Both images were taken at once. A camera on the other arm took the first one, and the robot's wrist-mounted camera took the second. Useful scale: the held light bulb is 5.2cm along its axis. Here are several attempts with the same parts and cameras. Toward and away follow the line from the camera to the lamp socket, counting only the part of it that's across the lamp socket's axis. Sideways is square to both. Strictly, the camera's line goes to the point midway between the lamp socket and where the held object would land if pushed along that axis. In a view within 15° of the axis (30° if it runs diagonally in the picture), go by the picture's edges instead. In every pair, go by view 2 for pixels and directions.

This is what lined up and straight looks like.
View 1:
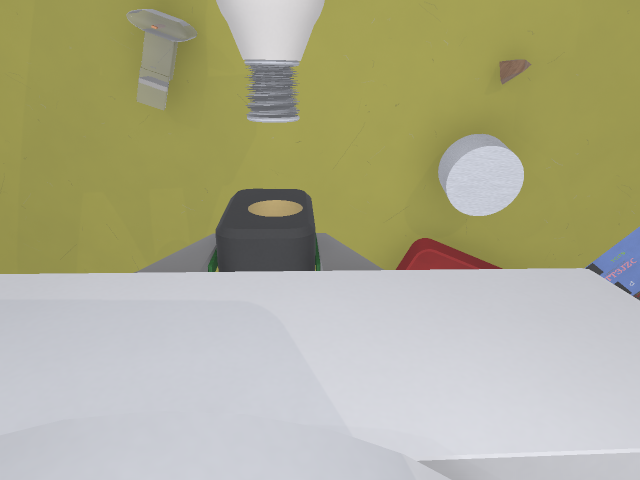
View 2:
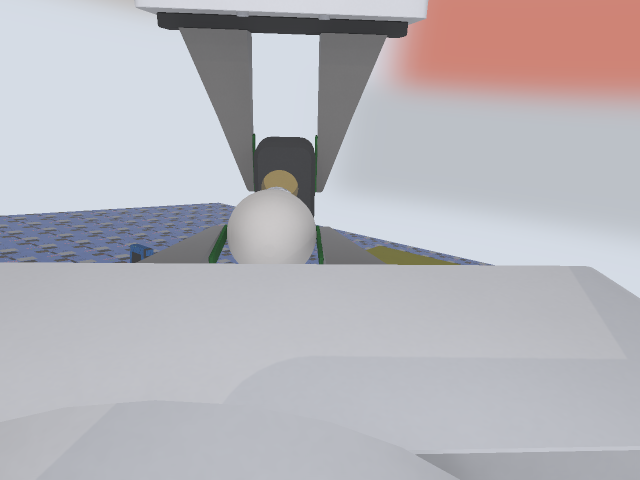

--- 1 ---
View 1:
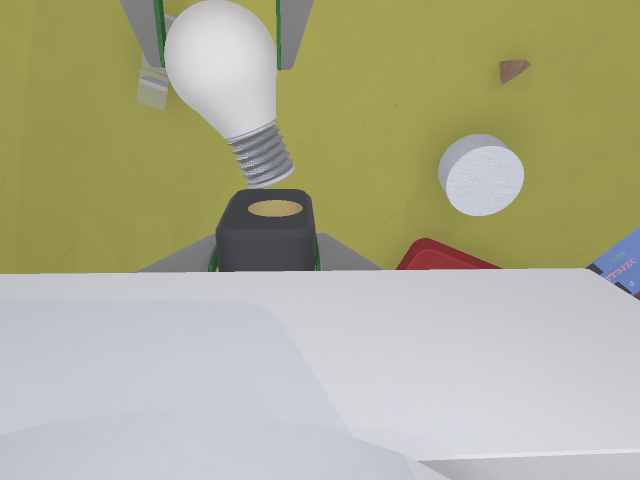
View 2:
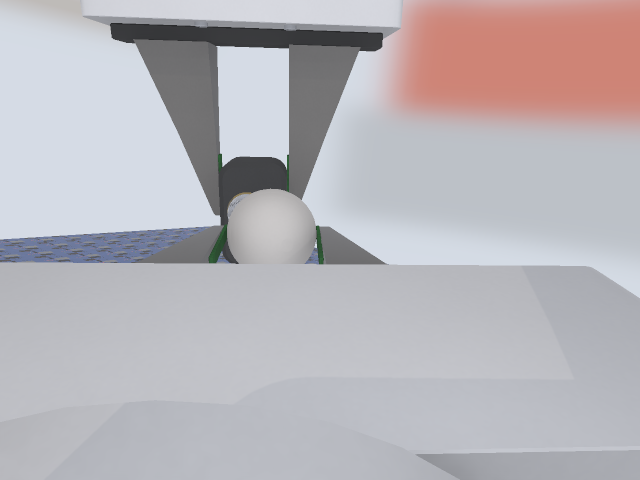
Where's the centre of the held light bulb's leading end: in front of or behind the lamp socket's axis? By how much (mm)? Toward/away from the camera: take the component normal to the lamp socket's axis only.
3 mm in front

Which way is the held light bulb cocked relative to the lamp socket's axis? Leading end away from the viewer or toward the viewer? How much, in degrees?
11° away

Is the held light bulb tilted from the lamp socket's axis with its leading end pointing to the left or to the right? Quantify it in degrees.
18° left
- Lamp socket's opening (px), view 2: (247, 212)
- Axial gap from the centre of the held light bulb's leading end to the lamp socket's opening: 11 mm
